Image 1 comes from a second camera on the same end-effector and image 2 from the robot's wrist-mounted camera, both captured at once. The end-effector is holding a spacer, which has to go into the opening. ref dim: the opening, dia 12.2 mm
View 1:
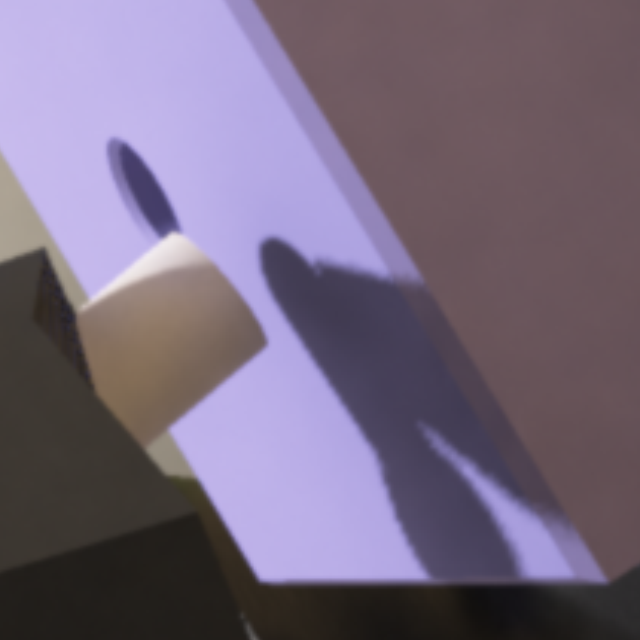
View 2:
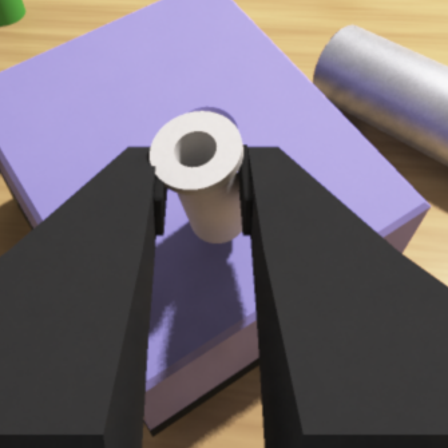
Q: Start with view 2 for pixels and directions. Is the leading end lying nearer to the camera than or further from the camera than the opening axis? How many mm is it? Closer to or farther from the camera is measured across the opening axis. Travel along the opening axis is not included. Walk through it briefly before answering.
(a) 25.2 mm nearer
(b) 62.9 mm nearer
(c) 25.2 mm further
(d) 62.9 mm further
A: View 2: leading end at (219, 216), opening at (207, 130)
View 1: leading end at (218, 290), opening at (145, 202)
Let g be the gap along the axis, d the offset away from view 2's camera, and s the offset to the right in view 2
s ≈ 2.9 mm
In view 2 it looks -17.4 mm out along the axis: 0.59 g + 0.81 d - 0.01 s = -17.4
In view 1 it looks -1.7 mm out along the axis: 0.96 g + 0.25 d - 0.13 s = -1.7
Solving: g = 5.2 mm, d = -25.2 mm
Answer: a
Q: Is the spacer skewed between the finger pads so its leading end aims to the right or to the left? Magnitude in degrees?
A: Right, 11 degrees
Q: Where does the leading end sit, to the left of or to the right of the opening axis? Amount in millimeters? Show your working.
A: Leading end at (219, 216), opening at (207, 130)
Gap along the axis ≈ 5.2 mm
Pushed straight in, it lands at (218, 228)
Its miss has a component of 13.2 px to the right
Scale that way ≈ 4.56 px/mm
Offset = 13.2 / 4.56 = 2.9 mm
Answer: Right, 2.9 mm
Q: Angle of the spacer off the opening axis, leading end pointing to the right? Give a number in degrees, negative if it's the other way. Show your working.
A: Leading end at (219, 216)
20 mm back along its center line: (200, 163)
If it were straight, that would be at (221, 162)
The difference has a component of 21.0 px to the left
At about 5.68 px/mm, that's 21.0 / 5.68 = 3.7 mm
Its tail end leans asin(3.7 / 20) = 11° that way, so its leading end points to the right
Answer: 11
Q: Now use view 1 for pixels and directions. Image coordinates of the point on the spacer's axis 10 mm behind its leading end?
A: (122, 370)
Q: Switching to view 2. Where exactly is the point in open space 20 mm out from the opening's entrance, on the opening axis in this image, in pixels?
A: (208, 72)
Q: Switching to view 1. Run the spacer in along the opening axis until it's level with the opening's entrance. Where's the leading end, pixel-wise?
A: (272, 259)
